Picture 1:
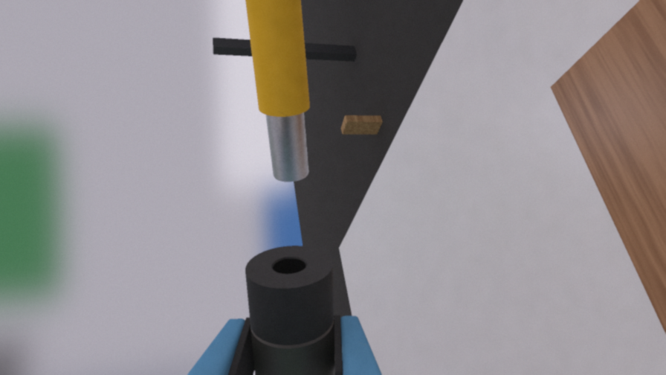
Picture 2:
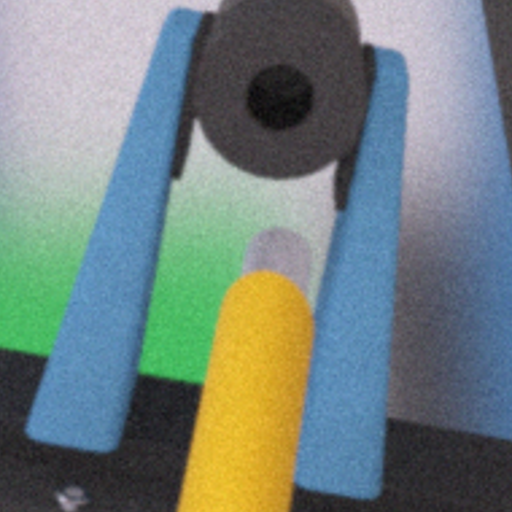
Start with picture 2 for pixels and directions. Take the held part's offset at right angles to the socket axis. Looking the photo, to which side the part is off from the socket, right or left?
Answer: Right

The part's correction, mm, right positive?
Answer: -1.6 mm

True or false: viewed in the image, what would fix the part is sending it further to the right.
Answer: False

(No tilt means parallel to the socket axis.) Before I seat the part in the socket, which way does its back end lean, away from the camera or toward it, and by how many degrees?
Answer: Away from the camera, by 9 degrees.

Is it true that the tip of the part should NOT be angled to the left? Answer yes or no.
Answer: no

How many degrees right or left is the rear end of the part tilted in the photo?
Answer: 3° left.

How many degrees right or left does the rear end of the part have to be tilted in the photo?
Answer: 3° right.

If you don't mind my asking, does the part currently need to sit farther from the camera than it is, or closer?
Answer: closer

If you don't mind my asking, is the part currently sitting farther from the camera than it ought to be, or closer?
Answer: farther
